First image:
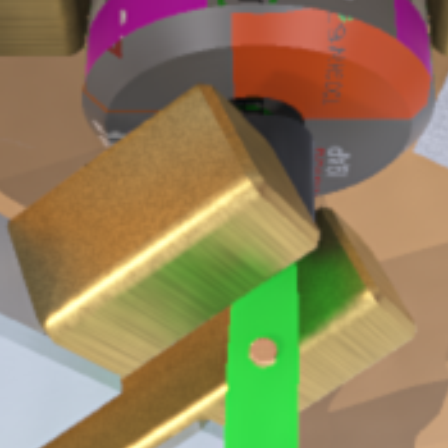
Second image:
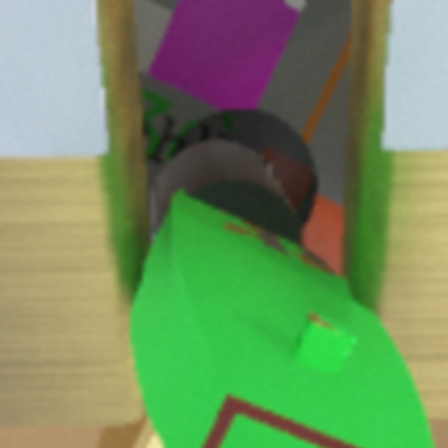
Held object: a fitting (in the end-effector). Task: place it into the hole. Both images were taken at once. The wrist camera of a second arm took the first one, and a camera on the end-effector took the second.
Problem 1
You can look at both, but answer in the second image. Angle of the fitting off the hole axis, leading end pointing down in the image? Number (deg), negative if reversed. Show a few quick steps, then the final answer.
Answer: Leading end at (216, 207)
30 mm back along its center line: (273, 372)
If it were straight, that would be at (209, 361)
The difference has a component of 11.8 px down in the image
At about 18.92 px/mm, that's 11.8 / 18.92 = 0.6 mm
Its rear end leans asin(0.6 / 30) = 1° that way, so its leading end points up in the image
Answer: -1

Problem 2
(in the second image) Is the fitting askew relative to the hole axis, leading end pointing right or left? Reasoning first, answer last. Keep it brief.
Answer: Leading end at (216, 207)
30 mm back along its center line: (273, 372)
If it were straight, that would be at (209, 361)
The difference has a component of 63.9 px right
At about 19.76 px/mm, that's 63.9 / 19.76 = 3.2 mm
Its rear end leans asin(3.2 / 30) = 6° that way, so its leading end points left
Answer: left

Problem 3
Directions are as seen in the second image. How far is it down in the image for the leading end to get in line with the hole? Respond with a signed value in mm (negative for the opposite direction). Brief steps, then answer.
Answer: Leading end at (216, 207), hole at (241, 186)
Gap along the axis ≈ 1.3 mm
Pushed straight in, it lands at (216, 202)
Its miss has a component of 15.7 px down in the image
Scale that way ≈ 15.2 px/mm
Offset = 15.7 / 15.2 = 1.0 mm
Answer: -1.0

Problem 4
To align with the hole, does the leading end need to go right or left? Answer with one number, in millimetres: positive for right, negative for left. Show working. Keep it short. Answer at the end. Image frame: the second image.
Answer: Leading end at (216, 207), hole at (241, 186)
Gap along the axis ≈ 1.3 mm
Pushed straight in, it lands at (216, 202)
Its miss has a component of 24.8 px left
Scale that way ≈ 15.07 px/mm
Offset = 24.8 / 15.07 = 1.6 mm
Answer: 1.6

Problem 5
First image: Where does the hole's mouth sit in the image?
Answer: (252, 124)

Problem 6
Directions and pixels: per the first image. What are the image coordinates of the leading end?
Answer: (269, 141)

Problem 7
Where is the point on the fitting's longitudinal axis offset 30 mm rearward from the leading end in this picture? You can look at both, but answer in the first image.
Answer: (261, 436)

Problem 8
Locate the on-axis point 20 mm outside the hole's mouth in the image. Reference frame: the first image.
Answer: (252, 317)

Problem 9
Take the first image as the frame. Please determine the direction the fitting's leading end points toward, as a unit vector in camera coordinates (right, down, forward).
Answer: [0.03, -0.83, 0.55]

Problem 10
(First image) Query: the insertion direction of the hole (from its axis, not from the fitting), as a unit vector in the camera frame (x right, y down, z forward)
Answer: [0.00, -0.89, 0.46]

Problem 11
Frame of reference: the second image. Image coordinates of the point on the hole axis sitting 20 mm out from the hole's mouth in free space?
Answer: (241, 275)

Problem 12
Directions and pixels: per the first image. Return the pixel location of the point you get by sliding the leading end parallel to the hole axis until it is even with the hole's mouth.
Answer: (269, 130)

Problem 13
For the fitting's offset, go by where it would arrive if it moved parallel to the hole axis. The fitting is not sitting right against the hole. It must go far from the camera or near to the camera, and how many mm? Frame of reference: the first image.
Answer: Near to the camera, by 1.0 mm.
